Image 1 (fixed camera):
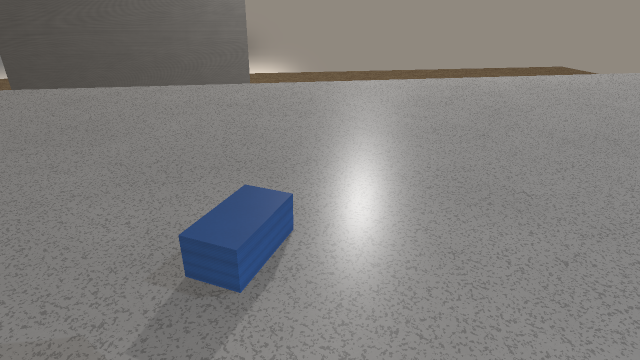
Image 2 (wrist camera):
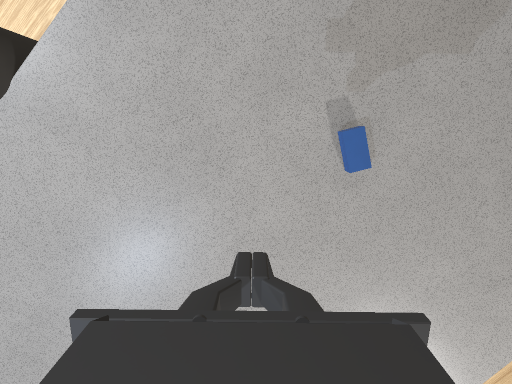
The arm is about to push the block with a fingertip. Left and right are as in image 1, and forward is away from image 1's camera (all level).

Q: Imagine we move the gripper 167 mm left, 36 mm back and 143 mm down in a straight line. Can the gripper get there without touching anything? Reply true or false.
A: true
